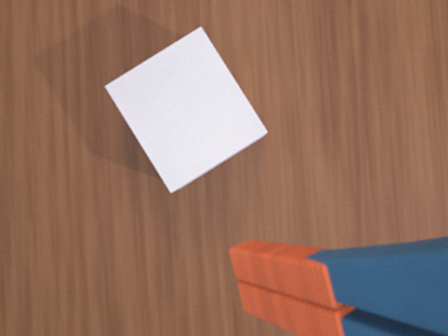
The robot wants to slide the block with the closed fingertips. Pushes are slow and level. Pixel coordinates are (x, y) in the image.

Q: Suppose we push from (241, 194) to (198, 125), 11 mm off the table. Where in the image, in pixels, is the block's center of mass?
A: (190, 113)

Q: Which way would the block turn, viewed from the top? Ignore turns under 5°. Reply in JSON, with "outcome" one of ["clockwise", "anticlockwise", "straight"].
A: {"outcome": "straight"}
